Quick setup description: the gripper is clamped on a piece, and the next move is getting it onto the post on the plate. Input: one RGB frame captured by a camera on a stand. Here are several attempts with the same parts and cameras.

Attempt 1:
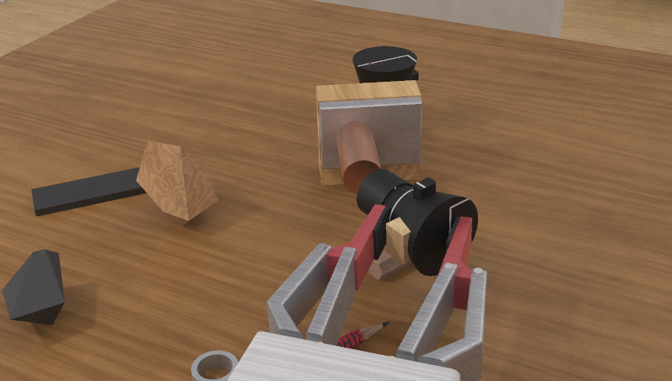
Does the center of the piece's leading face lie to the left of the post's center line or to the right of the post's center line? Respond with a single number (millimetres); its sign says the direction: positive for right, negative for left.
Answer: +6
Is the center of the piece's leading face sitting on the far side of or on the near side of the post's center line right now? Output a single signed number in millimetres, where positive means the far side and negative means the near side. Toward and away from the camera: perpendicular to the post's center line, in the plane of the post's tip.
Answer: -3
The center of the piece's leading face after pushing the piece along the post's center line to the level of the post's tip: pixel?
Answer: (371, 171)
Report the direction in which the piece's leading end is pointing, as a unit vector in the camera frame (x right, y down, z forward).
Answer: [-0.60, -0.41, 0.69]
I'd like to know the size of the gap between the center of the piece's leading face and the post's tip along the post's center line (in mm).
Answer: 23

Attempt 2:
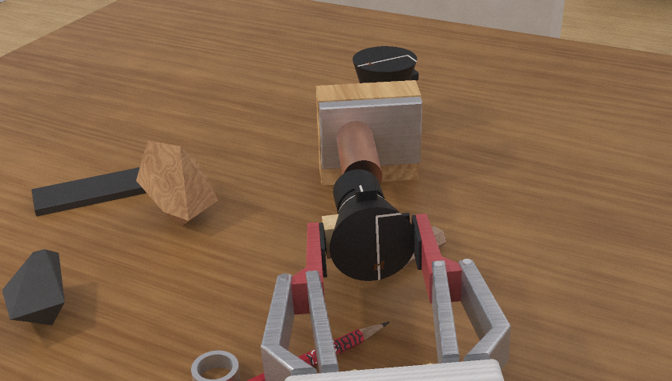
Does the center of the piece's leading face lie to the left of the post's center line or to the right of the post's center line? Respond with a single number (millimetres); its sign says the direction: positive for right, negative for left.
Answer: -5
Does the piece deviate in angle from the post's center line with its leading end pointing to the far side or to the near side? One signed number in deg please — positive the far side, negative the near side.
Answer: +2
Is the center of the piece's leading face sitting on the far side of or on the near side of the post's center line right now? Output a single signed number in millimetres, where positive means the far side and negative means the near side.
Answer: +2
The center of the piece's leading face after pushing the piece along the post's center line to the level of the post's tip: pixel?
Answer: (355, 181)
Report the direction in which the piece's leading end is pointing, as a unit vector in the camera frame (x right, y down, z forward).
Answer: [-0.13, -0.49, 0.86]
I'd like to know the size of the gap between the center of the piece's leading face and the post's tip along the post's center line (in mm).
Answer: 10

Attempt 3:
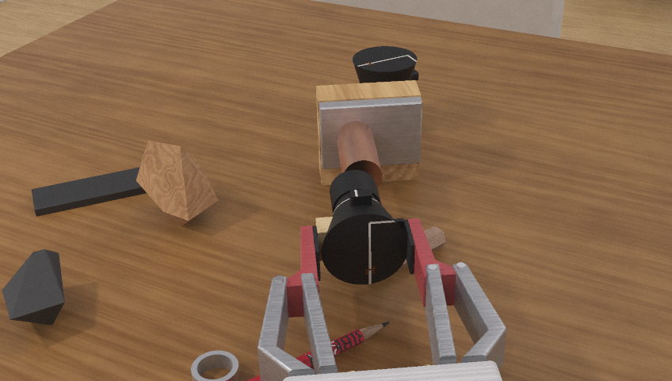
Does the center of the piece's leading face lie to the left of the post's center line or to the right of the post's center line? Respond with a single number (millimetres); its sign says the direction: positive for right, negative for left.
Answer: -7
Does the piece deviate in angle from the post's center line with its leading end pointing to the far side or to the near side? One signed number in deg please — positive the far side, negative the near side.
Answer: -1
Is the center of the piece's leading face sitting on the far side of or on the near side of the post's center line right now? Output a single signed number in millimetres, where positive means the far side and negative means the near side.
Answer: +1
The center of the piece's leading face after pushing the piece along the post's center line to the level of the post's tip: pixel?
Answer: (351, 180)
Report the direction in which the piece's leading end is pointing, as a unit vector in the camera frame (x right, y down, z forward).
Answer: [-0.09, -0.54, 0.84]
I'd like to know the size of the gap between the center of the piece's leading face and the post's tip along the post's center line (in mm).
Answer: 12

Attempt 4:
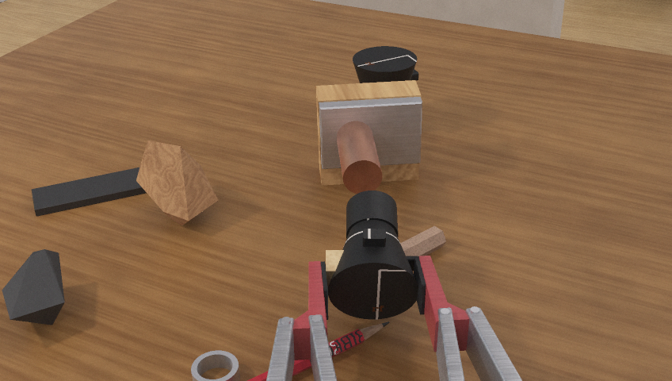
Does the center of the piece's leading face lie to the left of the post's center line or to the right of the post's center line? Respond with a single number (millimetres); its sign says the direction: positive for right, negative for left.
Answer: +2
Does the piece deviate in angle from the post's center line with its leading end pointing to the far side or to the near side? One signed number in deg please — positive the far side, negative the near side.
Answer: -12
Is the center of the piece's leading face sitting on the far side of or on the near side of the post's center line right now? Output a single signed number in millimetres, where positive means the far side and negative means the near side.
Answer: -4
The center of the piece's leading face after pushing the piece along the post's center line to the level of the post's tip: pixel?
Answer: (364, 172)
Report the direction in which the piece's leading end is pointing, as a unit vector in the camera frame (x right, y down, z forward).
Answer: [0.01, -0.71, 0.70]
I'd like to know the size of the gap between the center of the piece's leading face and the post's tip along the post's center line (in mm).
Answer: 41

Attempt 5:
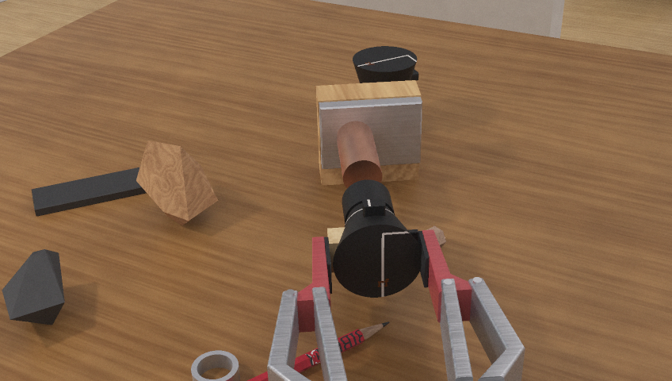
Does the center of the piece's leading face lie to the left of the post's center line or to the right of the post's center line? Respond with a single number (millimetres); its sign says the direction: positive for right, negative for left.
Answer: -1
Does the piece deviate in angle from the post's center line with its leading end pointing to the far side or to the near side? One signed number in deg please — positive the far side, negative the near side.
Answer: 0
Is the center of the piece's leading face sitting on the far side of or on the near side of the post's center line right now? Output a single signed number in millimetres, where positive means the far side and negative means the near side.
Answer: 0
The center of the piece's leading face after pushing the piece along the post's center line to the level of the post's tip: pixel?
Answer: (361, 178)
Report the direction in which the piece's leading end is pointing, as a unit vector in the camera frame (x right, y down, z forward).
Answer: [-0.07, -0.53, 0.85]
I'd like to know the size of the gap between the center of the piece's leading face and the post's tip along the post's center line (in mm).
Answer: 27

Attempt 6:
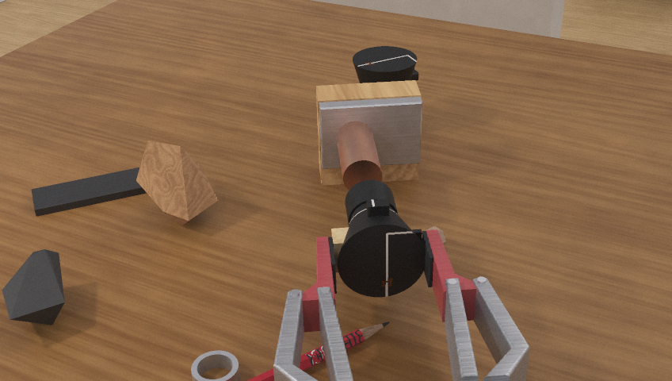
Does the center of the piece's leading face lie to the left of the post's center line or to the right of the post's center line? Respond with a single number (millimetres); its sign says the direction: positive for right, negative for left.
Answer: +1
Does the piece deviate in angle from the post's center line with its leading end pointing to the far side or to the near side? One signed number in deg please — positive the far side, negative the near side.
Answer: 0
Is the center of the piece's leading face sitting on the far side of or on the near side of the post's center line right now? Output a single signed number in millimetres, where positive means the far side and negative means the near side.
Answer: +2
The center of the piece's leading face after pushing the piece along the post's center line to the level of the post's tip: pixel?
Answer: (365, 179)
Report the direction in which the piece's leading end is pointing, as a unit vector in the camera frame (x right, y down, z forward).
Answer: [-0.08, -0.53, 0.85]
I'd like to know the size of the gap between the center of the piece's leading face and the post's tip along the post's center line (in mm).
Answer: 25

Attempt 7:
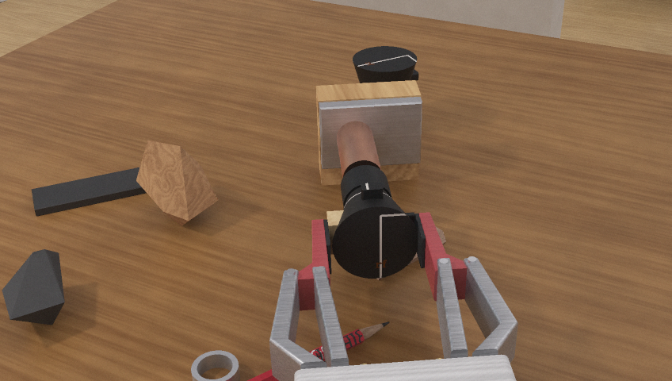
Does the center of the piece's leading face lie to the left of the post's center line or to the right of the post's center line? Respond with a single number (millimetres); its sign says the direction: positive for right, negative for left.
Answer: 0
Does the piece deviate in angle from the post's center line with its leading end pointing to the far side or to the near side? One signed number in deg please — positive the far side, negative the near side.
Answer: 0
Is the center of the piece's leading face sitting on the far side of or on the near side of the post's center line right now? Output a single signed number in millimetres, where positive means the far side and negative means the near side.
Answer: 0
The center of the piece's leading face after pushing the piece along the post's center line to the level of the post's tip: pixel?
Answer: (362, 177)
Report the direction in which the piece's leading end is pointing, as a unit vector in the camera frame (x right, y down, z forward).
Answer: [-0.08, -0.53, 0.85]
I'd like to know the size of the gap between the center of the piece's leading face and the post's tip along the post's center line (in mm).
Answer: 10

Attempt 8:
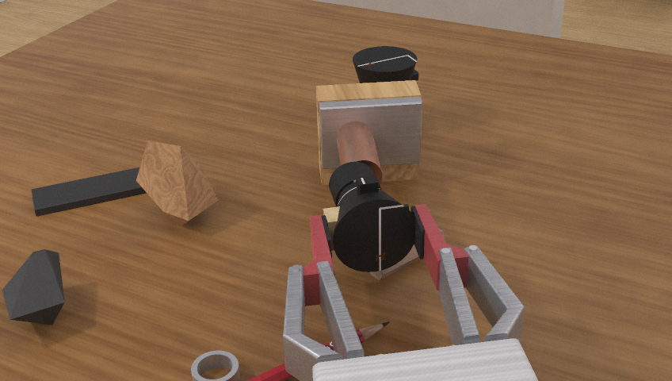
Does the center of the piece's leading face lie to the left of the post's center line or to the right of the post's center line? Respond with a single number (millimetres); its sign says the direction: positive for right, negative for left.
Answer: -7
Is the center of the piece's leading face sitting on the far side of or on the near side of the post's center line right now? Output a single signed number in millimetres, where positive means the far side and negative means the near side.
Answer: 0
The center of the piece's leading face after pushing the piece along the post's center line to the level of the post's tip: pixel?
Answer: (351, 180)
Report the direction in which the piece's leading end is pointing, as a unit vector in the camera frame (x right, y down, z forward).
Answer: [-0.20, -0.50, 0.84]
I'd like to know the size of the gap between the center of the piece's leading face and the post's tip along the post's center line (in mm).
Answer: 3
